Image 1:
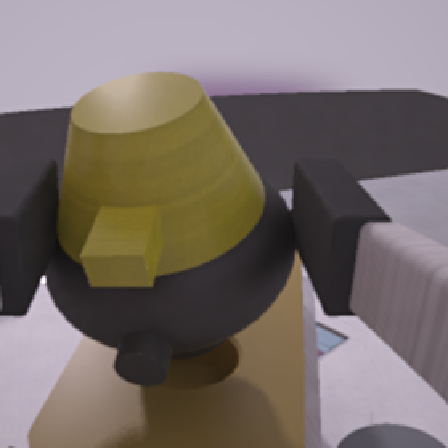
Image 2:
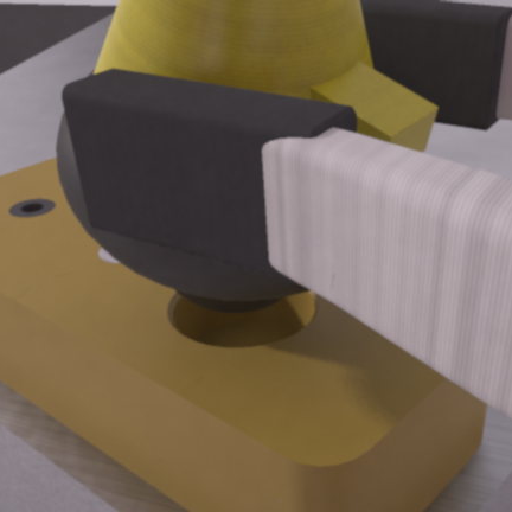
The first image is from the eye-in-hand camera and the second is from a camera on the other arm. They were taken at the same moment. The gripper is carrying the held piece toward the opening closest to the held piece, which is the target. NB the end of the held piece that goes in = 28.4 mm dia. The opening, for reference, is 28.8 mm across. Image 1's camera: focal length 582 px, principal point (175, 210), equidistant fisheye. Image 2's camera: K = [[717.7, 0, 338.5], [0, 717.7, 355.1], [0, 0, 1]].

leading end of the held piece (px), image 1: (184, 318)
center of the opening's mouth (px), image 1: (183, 352)
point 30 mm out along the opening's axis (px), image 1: (184, 247)
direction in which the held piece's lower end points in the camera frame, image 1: [0.16, 0.79, 0.59]
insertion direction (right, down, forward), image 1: [0.00, 0.93, 0.36]
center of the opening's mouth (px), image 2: (244, 304)
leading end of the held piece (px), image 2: (231, 261)
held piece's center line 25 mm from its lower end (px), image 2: (237, 156)
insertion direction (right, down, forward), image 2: [0.00, 0.81, 0.59]
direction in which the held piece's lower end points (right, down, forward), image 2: [-0.16, 0.61, 0.77]
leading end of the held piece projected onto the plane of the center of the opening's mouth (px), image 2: (235, 301)
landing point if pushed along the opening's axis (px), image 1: (184, 347)
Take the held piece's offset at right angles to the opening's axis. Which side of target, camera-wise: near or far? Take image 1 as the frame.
Far.
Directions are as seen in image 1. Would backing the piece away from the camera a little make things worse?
Yes
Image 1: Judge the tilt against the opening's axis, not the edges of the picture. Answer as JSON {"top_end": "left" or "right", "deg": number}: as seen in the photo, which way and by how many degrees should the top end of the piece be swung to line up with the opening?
{"top_end": "right", "deg": 9}
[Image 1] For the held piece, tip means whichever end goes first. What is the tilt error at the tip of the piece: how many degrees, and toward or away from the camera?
16° away from the camera
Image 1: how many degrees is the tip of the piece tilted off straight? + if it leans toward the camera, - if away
-16°
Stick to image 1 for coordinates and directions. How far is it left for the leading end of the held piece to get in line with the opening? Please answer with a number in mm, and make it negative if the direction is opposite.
0
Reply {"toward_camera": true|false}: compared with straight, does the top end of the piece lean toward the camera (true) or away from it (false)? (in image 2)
{"toward_camera": true}
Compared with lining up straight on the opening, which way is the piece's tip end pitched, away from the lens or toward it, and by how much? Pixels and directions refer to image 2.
Away from the lens, 17°
